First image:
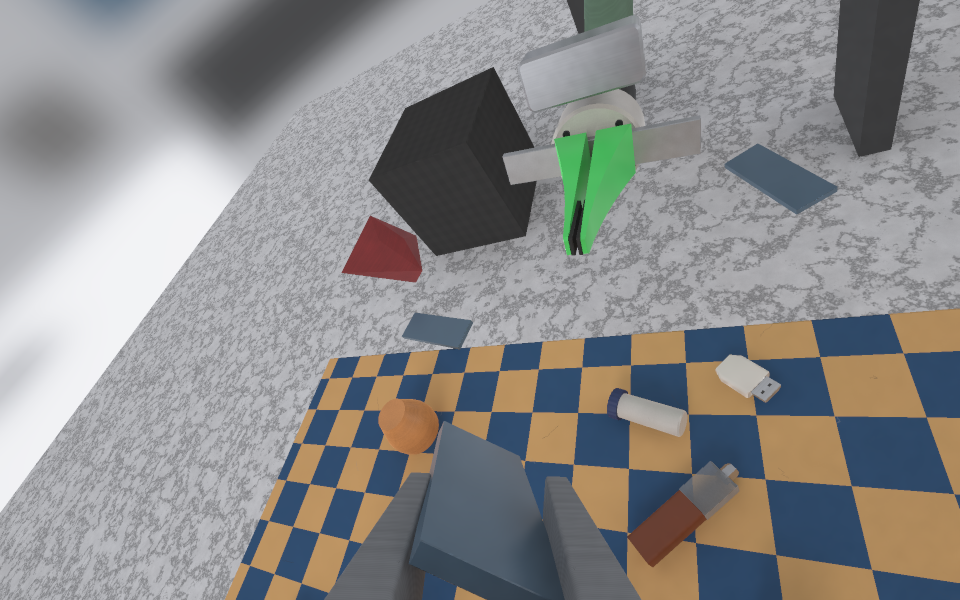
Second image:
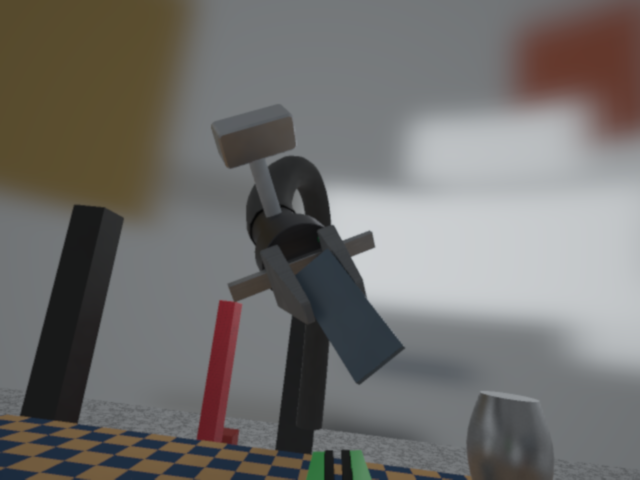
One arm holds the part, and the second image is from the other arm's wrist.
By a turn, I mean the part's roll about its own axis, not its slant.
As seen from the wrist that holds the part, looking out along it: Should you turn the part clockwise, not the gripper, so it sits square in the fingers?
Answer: no

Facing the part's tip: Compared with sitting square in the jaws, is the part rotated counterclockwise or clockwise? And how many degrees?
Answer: counterclockwise, 24 degrees

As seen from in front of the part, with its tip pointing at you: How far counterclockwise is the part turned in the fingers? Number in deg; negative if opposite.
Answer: 24

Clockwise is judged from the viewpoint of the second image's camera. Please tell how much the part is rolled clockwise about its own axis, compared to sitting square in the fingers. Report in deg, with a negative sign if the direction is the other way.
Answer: -24
